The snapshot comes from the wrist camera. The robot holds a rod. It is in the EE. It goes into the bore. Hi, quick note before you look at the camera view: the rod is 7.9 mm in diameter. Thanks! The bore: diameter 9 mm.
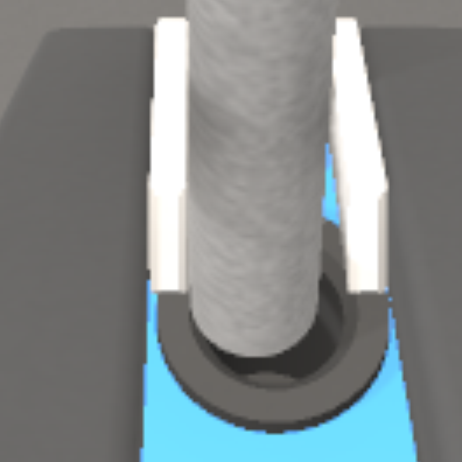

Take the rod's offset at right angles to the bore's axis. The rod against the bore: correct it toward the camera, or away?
away
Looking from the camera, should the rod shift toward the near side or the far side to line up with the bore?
Far side
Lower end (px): [253, 296]
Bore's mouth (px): [273, 308]
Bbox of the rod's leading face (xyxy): [190, 239, 317, 356]
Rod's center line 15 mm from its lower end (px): [257, 154]
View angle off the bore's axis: 30°
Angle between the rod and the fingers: 62°
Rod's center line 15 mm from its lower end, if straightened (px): [257, 154]
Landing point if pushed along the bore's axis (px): [253, 322]
